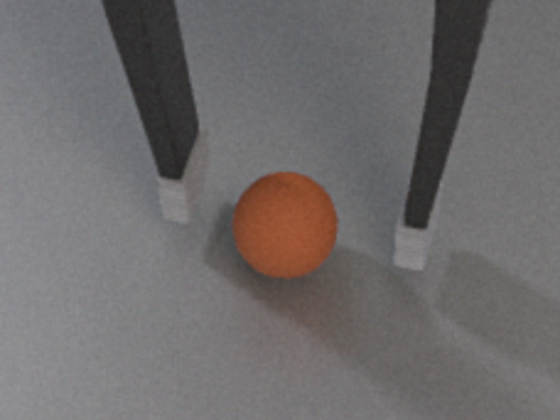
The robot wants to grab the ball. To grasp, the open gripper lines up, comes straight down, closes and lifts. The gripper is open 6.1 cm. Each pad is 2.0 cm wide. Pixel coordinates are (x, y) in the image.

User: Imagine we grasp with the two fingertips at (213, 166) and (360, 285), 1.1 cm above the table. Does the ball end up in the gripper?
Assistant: Yes
